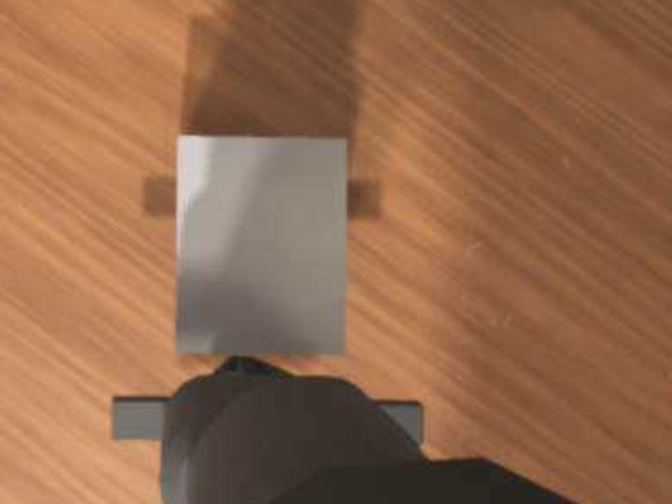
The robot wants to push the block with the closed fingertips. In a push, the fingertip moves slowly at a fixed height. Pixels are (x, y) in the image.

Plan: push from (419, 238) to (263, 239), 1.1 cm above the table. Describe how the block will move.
It slides along with almost no turn.
